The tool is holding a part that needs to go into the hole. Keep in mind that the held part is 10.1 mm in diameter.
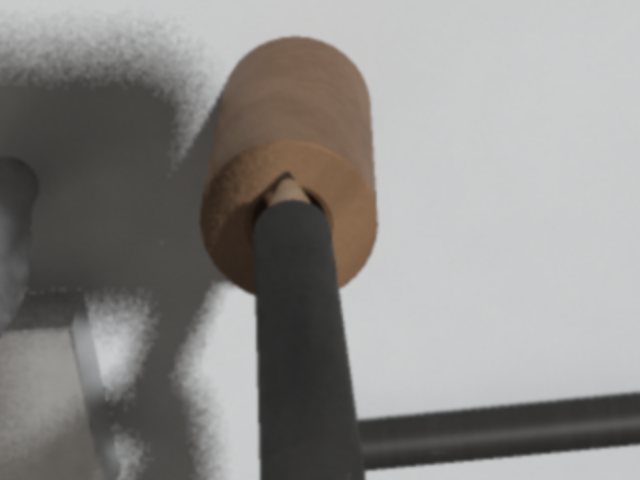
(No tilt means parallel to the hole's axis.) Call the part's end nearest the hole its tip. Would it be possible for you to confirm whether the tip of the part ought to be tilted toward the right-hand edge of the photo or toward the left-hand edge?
It ought to be tilted toward the right-hand edge.
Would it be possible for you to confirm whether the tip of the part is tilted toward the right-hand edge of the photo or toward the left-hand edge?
It is tilted toward the left-hand edge.
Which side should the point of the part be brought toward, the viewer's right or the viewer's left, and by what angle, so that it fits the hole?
The viewer's right, 3°
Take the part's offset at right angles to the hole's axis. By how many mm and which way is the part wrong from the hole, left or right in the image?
0.7 mm left
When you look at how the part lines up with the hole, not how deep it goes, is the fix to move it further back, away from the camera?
Yes
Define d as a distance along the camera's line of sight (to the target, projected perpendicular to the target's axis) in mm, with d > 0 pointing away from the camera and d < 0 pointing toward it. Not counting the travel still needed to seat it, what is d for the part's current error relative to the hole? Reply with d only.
-8.6
